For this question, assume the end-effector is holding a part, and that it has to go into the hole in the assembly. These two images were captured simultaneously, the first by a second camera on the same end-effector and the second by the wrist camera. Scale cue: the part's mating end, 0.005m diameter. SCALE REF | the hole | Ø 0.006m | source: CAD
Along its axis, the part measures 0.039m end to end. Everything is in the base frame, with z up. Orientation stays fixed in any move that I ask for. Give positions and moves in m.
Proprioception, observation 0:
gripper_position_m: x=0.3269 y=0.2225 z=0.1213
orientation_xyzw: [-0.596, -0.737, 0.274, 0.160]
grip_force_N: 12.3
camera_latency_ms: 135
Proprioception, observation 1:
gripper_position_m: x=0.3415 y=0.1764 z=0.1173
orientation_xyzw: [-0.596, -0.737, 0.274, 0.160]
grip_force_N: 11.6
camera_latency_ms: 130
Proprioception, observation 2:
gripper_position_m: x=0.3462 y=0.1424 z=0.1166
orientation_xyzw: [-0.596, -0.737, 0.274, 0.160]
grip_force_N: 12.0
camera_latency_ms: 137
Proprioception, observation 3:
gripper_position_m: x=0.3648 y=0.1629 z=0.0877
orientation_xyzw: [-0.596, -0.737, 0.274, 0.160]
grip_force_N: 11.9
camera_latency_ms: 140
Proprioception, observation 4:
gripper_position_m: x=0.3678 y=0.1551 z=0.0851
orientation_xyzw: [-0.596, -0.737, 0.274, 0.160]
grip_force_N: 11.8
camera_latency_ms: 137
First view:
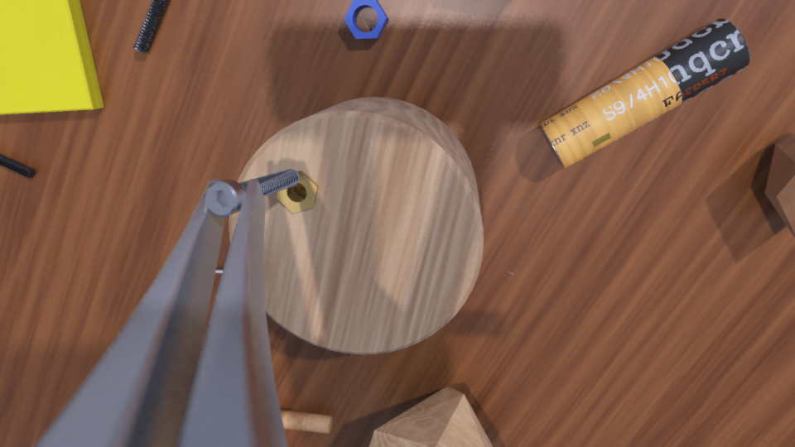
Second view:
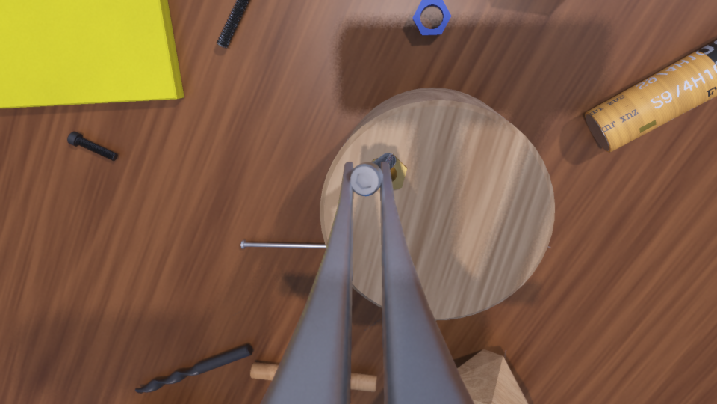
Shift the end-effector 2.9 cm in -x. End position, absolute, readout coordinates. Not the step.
x=0.3388 y=0.1551 z=0.0851
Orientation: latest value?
[-0.596, -0.737, 0.274, 0.160]
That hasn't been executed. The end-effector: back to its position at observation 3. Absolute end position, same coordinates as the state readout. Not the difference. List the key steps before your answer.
Now at x=0.3678 y=0.1551 z=0.0851
Move by x=-0.0030 y=0.0078 z=0.0026
x: 0.3678 - 0.0030 = 0.3648
y: 0.1551 + 0.0078 = 0.1629
z: 0.0851 + 0.0026 = 0.0877
Answer: x=0.3648 y=0.1629 z=0.0877
